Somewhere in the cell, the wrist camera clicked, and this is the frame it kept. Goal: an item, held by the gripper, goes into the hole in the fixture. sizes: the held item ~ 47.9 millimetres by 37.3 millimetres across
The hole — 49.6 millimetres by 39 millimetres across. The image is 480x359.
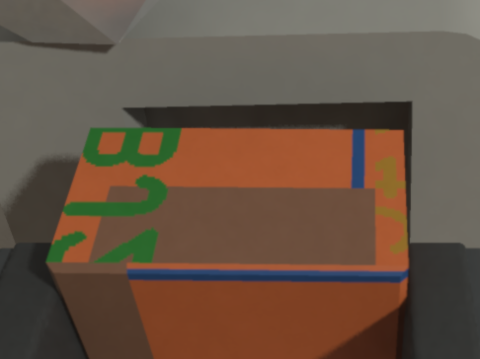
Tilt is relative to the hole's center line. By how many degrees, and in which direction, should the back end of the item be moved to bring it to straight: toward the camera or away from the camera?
8°, toward the camera
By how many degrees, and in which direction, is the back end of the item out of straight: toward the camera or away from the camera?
8°, away from the camera
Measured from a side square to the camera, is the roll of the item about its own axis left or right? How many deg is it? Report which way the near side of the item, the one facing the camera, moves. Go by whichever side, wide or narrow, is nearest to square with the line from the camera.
9 degrees left
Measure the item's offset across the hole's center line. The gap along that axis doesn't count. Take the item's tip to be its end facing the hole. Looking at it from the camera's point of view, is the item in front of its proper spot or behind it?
front
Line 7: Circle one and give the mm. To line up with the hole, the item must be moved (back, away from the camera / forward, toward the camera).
Back, away from the camera, 6.0 mm
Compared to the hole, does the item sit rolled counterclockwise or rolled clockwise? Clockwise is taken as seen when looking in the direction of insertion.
Clockwise
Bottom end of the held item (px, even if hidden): (257, 204)
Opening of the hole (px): (276, 192)
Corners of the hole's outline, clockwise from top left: (121, 107), (412, 101), (409, 265), (159, 270)
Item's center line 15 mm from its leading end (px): (248, 276)
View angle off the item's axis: 49 degrees
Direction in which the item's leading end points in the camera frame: [0.01, -0.72, 0.69]
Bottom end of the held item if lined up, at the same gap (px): (271, 232)
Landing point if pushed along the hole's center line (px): (262, 165)
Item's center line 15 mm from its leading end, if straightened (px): (248, 267)
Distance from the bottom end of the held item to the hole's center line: 6.7 mm
